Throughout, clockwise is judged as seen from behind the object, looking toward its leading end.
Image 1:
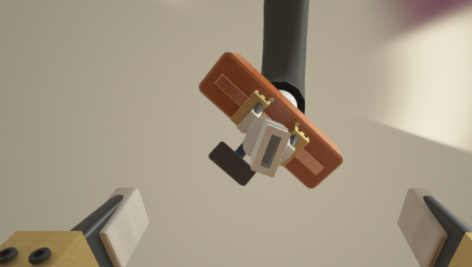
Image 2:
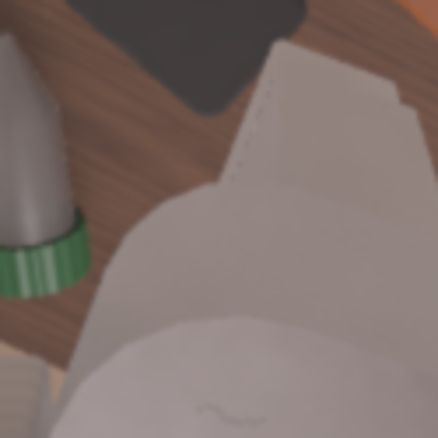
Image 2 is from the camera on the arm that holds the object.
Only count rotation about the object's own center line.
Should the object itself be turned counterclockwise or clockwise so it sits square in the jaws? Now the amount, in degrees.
Counterclockwise, 21°
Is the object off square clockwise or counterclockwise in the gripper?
Clockwise
